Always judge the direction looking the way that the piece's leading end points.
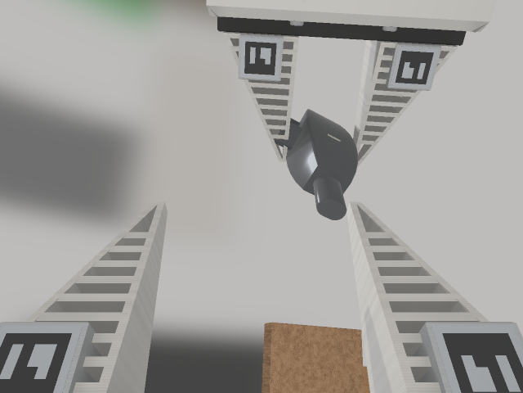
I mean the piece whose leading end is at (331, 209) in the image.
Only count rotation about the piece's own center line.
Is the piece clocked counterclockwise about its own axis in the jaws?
Yes
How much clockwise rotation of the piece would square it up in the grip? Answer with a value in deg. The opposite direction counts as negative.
24
